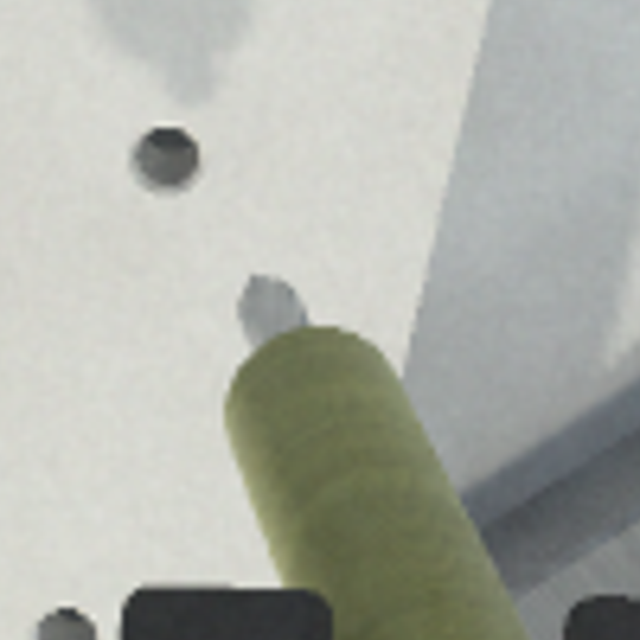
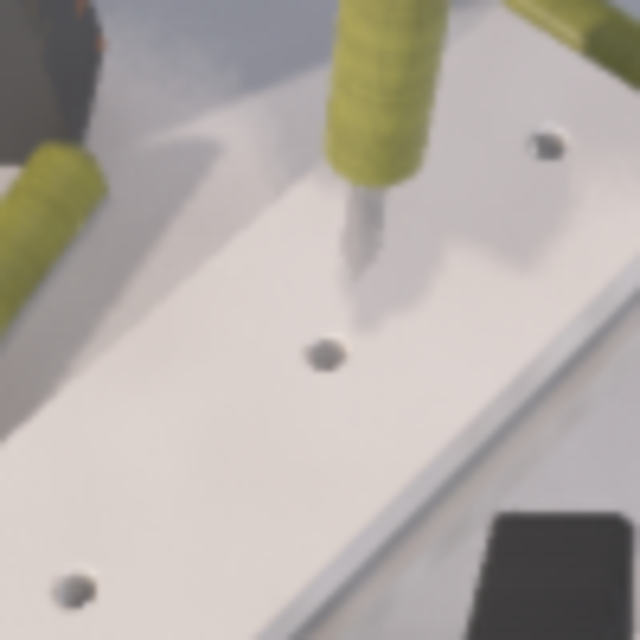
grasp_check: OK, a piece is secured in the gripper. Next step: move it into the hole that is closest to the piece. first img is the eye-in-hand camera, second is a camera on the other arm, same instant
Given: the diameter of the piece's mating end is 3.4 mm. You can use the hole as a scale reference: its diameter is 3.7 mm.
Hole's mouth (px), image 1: (166, 159)
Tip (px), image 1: (255, 277)
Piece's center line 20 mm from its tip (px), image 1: (312, 408)
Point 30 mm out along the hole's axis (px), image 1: (128, 390)
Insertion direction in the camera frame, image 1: [0.00, -0.34, 0.94]
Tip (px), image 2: (355, 280)
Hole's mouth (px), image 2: (327, 351)
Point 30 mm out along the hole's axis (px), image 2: (279, 166)
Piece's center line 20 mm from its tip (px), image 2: (374, 149)
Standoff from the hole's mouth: 16 mm
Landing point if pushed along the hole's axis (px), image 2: (378, 374)
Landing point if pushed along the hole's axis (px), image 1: (267, 160)

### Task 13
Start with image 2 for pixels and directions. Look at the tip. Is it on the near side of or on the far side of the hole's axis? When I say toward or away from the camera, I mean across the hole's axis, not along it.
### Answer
Near side

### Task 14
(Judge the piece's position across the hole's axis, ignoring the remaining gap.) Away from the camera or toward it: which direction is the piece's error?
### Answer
Toward the camera.

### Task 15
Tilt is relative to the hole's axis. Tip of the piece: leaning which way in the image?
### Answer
Left

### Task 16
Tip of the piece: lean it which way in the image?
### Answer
Right

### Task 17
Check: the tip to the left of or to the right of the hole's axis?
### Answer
Right

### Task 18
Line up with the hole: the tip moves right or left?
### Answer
Left

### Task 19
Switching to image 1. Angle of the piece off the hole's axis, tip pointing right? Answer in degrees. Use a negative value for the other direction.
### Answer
-10

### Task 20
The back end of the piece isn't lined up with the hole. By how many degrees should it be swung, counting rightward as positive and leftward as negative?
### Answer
-10°
